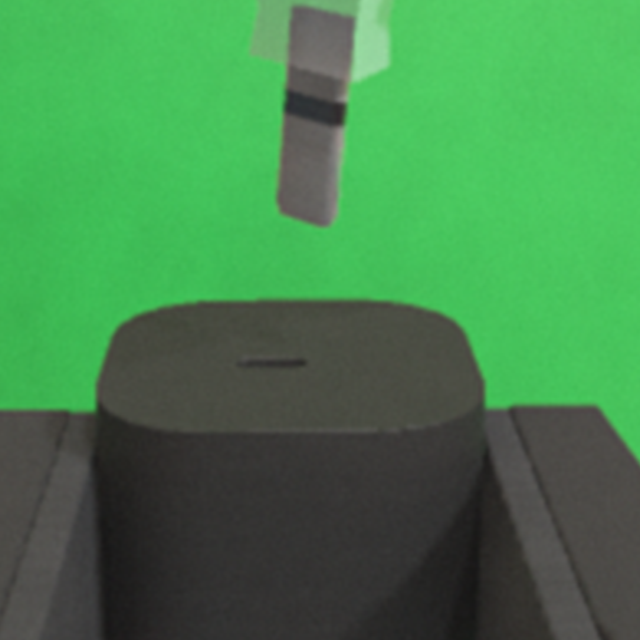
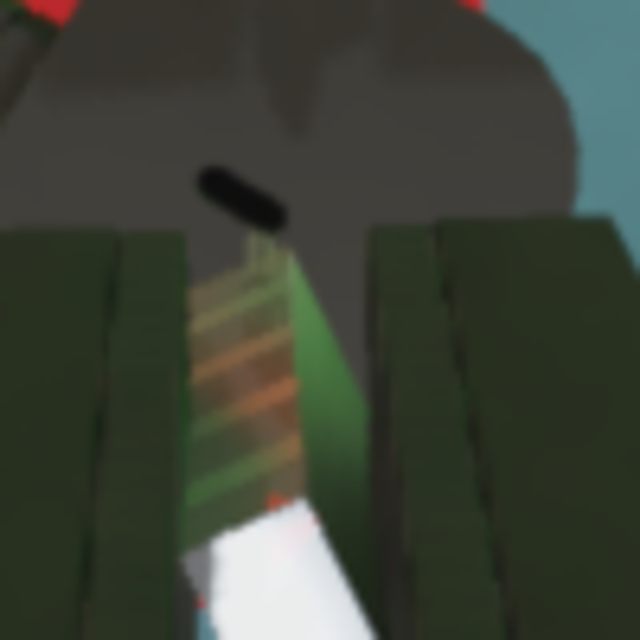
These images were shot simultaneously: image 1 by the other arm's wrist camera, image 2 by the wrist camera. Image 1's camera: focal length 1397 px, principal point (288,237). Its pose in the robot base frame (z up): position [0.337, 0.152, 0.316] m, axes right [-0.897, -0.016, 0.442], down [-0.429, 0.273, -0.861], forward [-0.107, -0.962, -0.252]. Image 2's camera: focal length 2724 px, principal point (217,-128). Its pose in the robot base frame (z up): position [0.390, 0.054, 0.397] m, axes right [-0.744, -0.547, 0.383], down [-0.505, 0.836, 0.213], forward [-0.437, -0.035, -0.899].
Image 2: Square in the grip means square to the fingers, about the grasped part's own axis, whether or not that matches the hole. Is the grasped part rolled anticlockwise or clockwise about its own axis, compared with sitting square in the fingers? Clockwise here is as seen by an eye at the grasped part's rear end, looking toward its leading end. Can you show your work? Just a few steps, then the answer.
Across its leading end, its midline runs from (260,280) to (285,269)
Square in the fingers, that would run from (259,275) to (286,274)
So it's rolled about 24° anticlockwise
Answer: Anticlockwise

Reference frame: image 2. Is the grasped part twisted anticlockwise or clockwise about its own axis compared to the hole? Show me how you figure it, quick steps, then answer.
Across its leading end, its midline runs from (260,280) to (285,269)
Matched to the hole, that would run from (265,286) to (280,263)
So it's rolled about 33° clockwise
Answer: Clockwise

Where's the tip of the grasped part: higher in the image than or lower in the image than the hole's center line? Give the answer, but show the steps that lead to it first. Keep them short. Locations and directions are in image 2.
Leading end at (273,274), hole at (241,199)
Gap along the axis ≈ 10.5 mm
Pushed straight in, it lands at (266,249)
Its miss has a component of 50.7 px toward the bottom of the picture
Scale that way ≈ 20.99 px/mm
Offset = 50.7 / 20.99 = 2.4 mm
Answer: Lower

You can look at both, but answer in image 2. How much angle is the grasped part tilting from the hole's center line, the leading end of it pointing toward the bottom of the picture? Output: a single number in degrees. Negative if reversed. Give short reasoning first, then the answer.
Leading end at (273,274)
30 mm back along its center line: (286,535)
If it were straight, that would be at (301,377)
The difference has a component of 160.7 px toward the bottom of the picture
At about 30.52 px/mm, that's 160.7 / 30.52 = 5.3 mm
Its rear end leans asin(5.3 / 30) = 10° that way, so its leading end points toward the top of the picture
Answer: -10
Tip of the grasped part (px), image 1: (305,218)
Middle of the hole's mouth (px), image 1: (271,362)
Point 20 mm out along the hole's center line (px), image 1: (269,70)
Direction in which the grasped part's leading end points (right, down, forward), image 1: [-0.08, 0.90, 0.42]
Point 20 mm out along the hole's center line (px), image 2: (251,241)
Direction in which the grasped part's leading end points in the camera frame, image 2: [0.01, -0.14, 0.99]
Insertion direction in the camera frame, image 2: [-0.01, 0.04, 1.00]
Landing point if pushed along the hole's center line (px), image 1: (305,369)

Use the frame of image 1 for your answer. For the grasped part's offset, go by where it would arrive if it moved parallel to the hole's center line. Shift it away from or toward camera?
Away

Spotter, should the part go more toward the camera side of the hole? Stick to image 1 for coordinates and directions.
No
